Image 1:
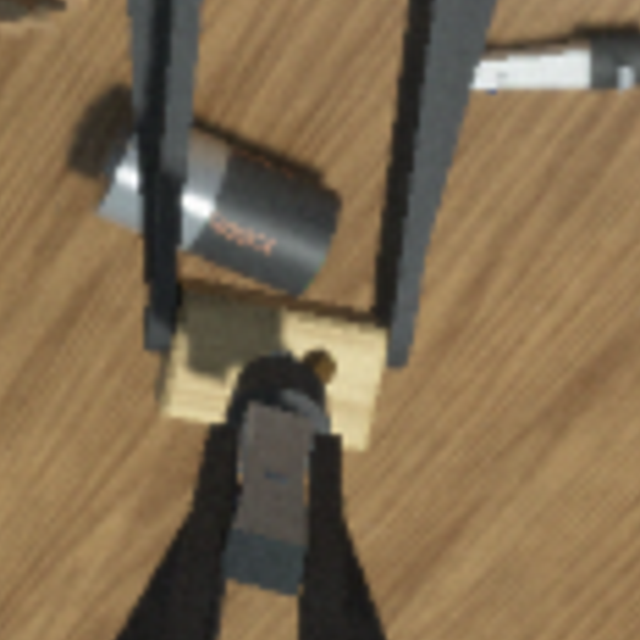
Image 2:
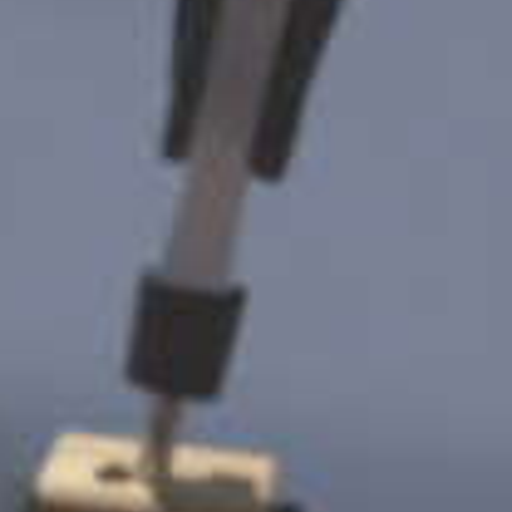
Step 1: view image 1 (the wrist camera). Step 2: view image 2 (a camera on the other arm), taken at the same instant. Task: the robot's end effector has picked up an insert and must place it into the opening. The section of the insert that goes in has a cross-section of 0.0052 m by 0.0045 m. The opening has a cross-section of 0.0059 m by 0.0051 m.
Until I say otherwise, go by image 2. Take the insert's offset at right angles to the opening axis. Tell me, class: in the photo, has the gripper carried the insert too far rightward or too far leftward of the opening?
It has carried it too far rightward.
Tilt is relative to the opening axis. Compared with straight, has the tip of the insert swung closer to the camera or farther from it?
closer
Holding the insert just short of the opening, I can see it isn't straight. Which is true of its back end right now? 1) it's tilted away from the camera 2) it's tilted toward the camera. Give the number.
1
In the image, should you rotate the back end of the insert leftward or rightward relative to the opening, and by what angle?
Leftward, 9°
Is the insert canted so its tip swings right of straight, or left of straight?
Left
